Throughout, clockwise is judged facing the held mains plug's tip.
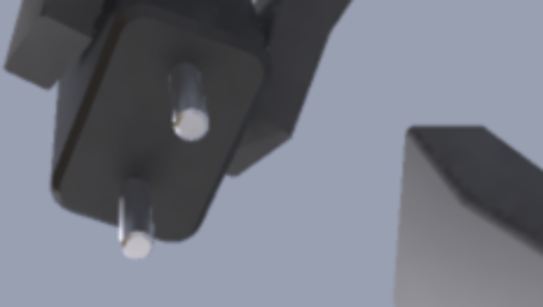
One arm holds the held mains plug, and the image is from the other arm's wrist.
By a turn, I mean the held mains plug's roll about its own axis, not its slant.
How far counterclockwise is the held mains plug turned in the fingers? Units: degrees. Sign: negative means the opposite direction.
7
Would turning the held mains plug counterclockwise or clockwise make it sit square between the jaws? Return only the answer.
Clockwise
